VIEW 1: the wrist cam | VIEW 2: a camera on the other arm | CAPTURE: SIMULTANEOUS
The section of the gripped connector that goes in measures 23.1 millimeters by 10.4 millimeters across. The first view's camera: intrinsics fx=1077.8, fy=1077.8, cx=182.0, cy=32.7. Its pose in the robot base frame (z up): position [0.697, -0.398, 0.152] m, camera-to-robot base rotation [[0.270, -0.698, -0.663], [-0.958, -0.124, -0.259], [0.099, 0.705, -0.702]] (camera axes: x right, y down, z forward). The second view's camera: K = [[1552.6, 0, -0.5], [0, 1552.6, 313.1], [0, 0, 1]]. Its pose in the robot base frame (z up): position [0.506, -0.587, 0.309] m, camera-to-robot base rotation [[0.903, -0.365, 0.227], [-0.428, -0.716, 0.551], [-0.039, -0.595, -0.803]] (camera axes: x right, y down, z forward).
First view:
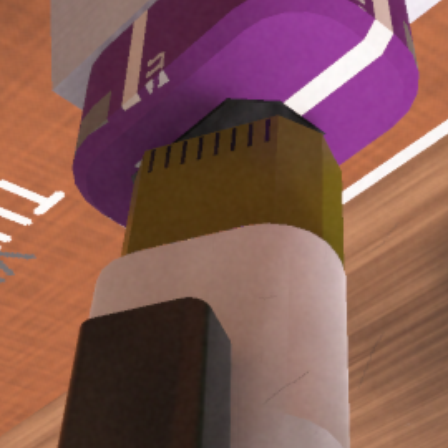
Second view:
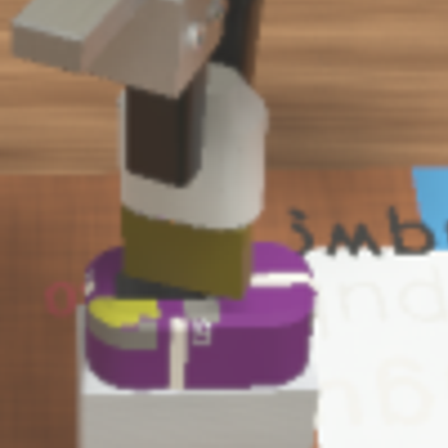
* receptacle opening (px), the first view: (215, 163)
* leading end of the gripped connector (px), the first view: (229, 163)
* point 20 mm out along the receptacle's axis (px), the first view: (209, 303)
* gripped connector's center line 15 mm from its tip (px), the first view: (219, 268)
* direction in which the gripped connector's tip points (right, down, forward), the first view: [0.10, -0.62, 0.78]
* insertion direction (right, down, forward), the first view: [0.05, -0.61, 0.79]
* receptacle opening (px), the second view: (177, 279)
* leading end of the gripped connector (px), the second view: (190, 272)
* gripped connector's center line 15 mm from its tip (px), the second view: (191, 208)
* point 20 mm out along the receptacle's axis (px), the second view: (182, 195)
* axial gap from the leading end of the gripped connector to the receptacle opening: 2 mm
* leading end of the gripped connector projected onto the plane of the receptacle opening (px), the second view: (190, 279)
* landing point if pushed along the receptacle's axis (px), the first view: (229, 152)

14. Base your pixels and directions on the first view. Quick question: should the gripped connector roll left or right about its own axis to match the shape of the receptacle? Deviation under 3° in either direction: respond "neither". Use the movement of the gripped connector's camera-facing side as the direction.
left

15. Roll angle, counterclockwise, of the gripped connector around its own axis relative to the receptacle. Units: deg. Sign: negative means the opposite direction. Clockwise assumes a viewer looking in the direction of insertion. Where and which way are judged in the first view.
-24.2

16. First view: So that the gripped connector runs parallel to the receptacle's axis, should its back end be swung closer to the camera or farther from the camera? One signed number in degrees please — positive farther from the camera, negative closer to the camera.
-0.8

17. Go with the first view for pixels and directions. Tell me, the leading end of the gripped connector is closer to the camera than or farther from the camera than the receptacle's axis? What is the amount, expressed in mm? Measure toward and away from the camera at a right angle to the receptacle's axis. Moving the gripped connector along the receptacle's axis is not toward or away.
closer, 2 mm

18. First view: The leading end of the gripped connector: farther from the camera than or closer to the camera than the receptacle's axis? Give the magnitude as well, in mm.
closer, 2 mm
